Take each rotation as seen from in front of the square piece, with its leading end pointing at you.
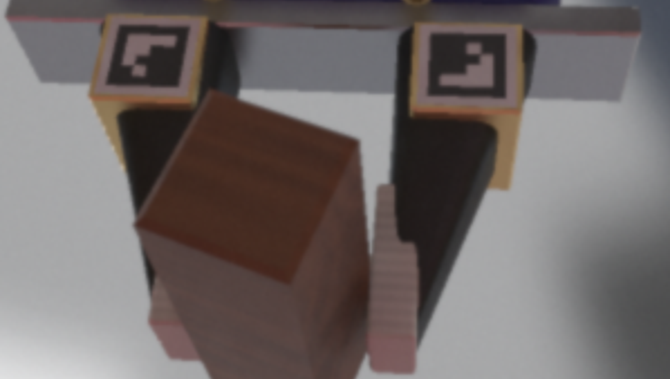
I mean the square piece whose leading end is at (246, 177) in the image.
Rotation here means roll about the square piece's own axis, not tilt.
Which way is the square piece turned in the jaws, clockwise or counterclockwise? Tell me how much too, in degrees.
Clockwise, 19°
